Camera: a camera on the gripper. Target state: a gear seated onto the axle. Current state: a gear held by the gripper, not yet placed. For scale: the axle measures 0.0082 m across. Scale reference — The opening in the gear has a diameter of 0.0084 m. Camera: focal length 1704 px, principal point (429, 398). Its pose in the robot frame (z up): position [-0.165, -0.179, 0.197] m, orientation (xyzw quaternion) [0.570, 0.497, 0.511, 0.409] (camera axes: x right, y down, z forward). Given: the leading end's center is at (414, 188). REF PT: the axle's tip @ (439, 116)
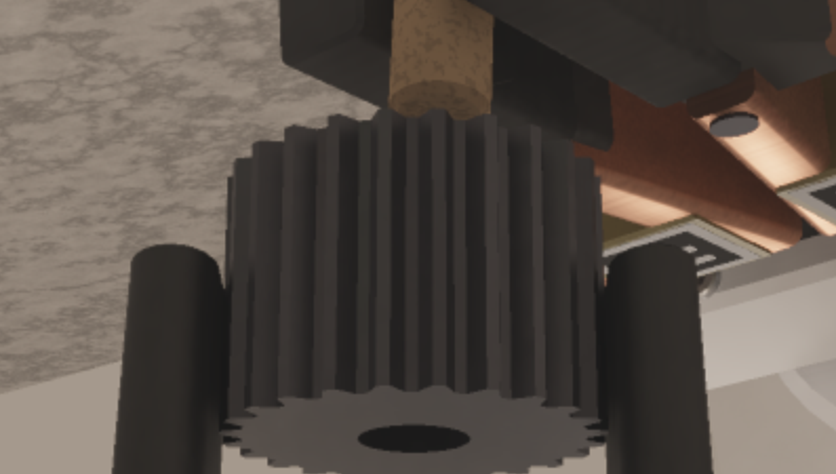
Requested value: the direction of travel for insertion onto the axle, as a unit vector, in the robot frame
[0.24, 0.21, -0.95]
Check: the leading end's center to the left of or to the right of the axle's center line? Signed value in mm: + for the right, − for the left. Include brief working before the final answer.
Leading end at (414, 188), axle at (439, 116)
Gap along the axis ≈ 7.6 mm
Pushed straight on, it lands at (418, 104)
Its miss has a component of 21.2 px to the left
Scale that way ≈ 12.65 px/mm
Offset = 21.2 / 12.65 = 1.7 mm
So: -1.7
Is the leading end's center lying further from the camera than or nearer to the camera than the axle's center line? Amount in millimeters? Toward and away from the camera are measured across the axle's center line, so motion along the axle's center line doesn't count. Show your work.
Leading end at (414, 188), axle at (439, 116)
Gap along the axis ≈ 7.6 mm
Pushed straight on, it lands at (418, 104)
Its miss has a component of 11.4 px nearer to the camera
Scale that way ≈ 6.78 px/mm
Offset = 11.4 / 6.78 = 1.7 mm
So: 1.7 mm nearer
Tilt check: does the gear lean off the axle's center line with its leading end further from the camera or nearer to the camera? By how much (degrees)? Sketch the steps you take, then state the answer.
If it were straight, the gear would be seen about 61° from end-on
It's seen about 67° from end-on
Its back end leans 67 - 61 = 6° further from the camera, so its leading end points nearer to the camera
So: 6° nearer
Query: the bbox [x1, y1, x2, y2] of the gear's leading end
[248, 117, 581, 247]
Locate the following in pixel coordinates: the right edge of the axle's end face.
(481, 118)
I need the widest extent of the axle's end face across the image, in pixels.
85
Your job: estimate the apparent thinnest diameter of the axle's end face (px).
45
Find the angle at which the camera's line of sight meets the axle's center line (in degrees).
58
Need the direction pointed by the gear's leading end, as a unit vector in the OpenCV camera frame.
[0.00, -0.96, 0.27]
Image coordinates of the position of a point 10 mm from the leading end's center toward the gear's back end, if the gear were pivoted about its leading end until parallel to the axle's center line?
(408, 306)
